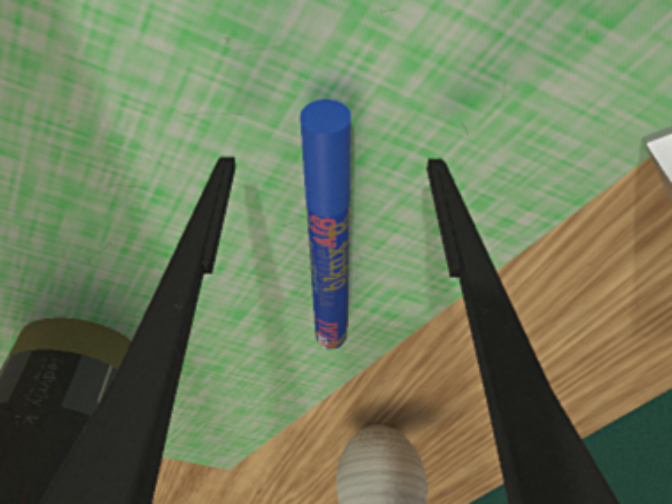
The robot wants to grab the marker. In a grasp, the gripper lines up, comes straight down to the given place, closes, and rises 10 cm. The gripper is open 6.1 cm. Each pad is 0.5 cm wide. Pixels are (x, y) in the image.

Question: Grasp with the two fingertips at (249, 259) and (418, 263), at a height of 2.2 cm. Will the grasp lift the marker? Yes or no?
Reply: No
